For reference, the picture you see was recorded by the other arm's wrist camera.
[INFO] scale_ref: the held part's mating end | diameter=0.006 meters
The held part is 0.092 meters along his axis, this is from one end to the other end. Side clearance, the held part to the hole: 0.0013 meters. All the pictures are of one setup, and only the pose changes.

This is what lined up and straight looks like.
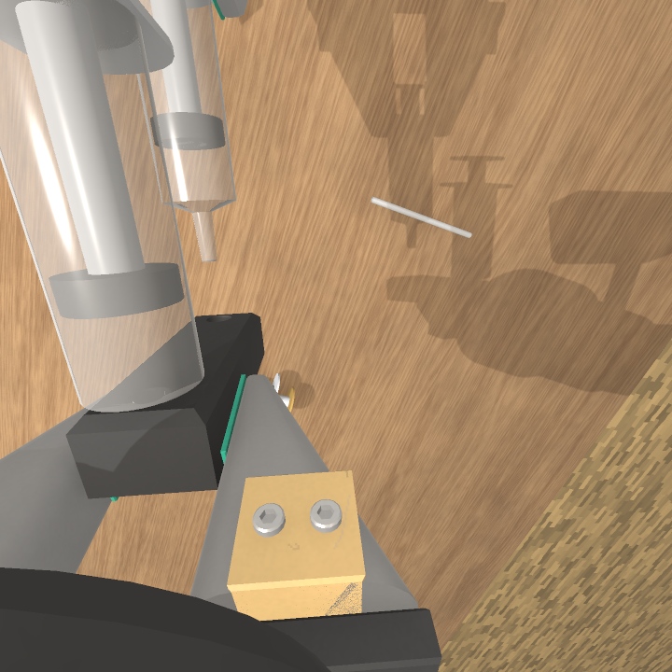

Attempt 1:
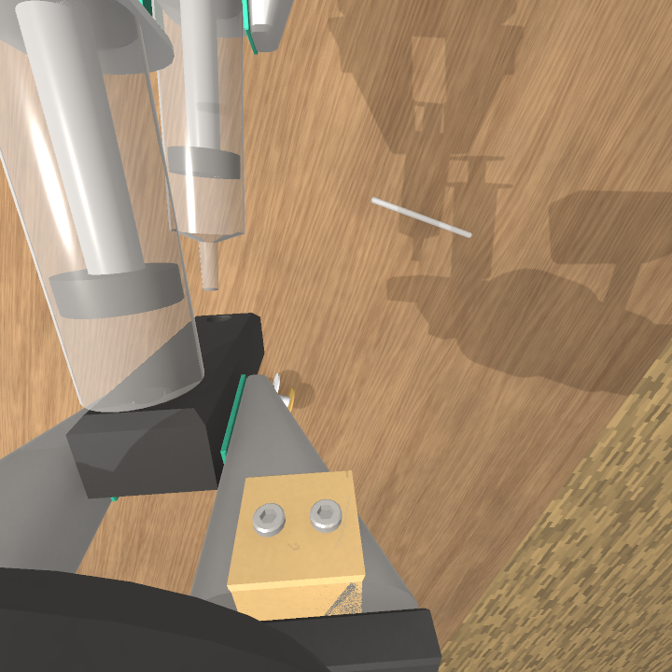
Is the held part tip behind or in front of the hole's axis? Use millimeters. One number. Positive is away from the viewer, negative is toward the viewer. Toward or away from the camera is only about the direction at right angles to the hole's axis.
-3.9

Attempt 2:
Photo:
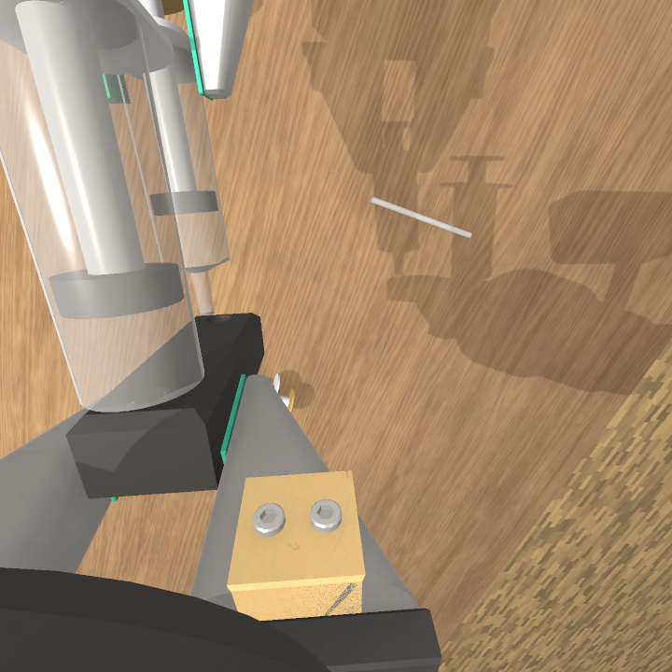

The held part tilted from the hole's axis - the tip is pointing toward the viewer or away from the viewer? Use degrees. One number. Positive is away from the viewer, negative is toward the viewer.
0

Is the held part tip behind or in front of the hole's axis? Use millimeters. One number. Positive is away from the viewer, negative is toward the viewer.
6.3

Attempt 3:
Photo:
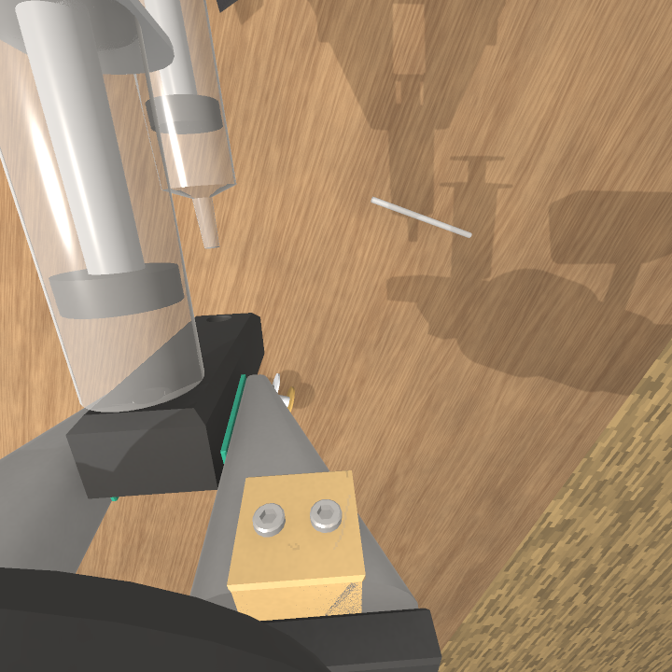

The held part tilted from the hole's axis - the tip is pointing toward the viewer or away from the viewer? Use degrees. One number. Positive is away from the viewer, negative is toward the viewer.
2

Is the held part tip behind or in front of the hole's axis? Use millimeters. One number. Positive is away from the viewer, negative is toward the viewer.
0.2

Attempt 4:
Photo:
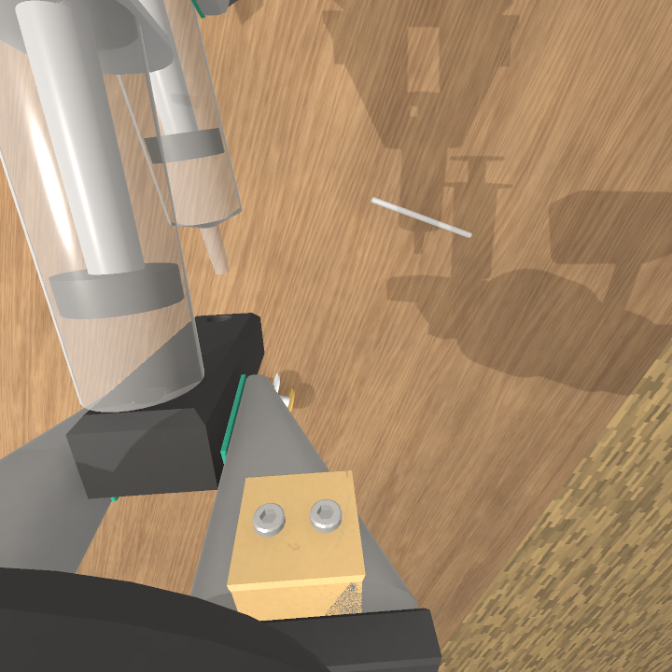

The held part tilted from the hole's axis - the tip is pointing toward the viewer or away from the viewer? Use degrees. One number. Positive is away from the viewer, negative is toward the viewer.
11

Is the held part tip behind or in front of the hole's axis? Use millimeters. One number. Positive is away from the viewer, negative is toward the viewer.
-1.5

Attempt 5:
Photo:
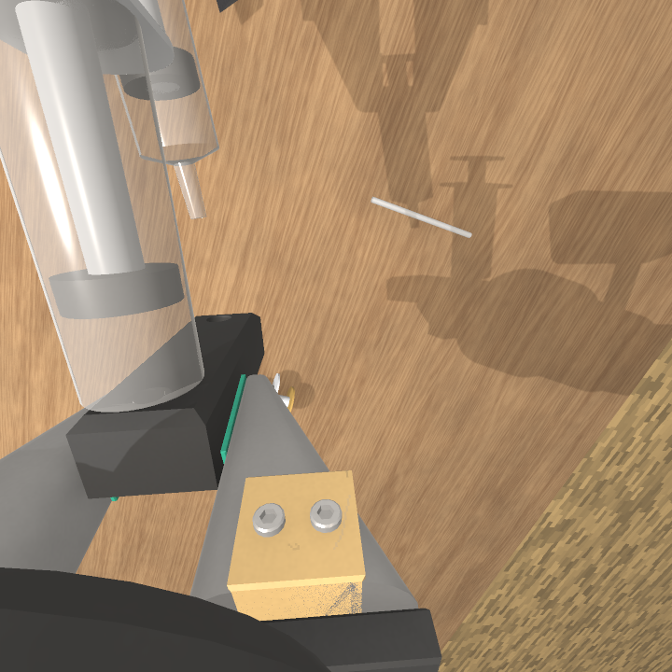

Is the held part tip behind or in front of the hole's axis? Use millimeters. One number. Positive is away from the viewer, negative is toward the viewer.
-3.5

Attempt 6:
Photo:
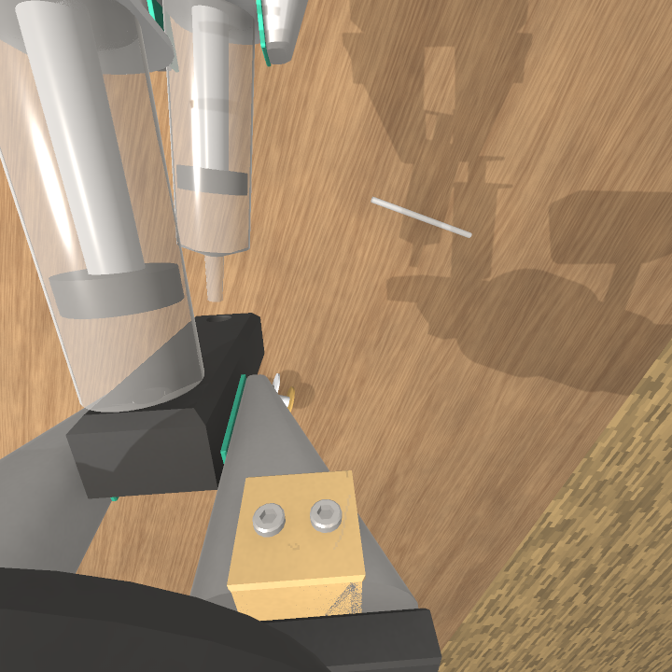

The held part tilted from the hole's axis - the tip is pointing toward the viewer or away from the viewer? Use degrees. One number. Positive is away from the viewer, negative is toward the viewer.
7

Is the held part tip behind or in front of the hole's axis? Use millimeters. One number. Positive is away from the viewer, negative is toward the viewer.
-1.3

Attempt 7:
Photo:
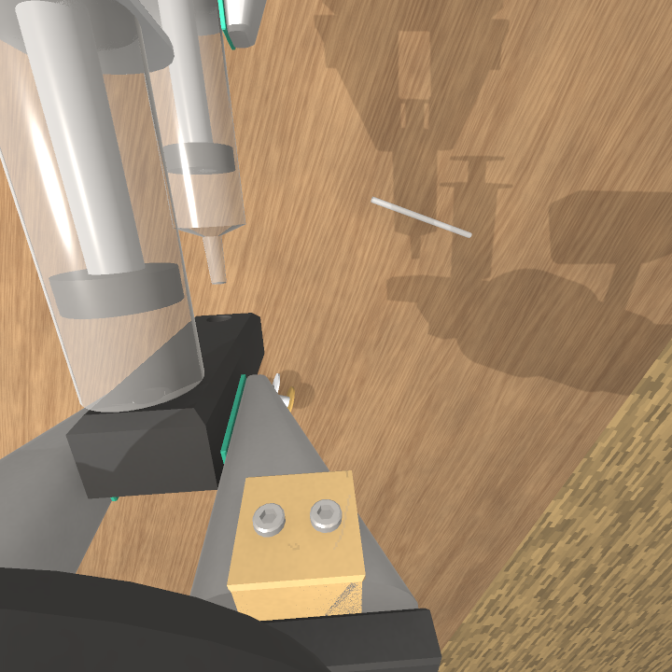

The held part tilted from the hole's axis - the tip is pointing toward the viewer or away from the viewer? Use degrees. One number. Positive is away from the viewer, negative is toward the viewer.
0

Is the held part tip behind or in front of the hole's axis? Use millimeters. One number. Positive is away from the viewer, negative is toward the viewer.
-1.2
